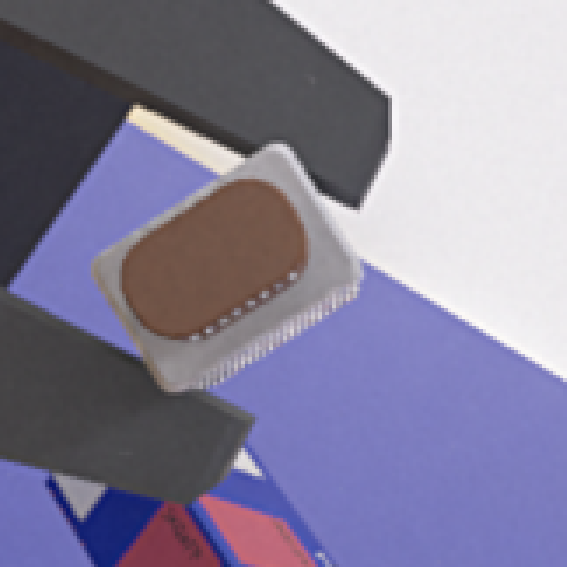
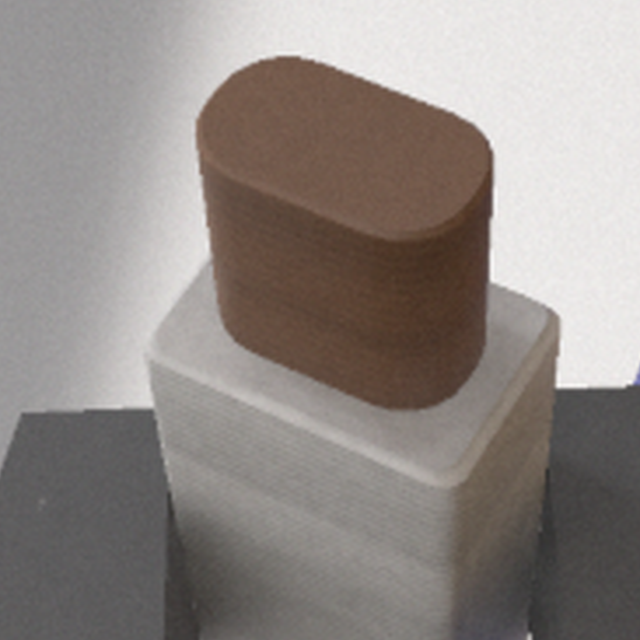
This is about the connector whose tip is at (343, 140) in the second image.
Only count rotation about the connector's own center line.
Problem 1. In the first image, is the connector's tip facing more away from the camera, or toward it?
Toward
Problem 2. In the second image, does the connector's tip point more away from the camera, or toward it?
Toward
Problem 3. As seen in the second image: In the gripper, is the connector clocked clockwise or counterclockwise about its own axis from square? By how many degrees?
31° clockwise
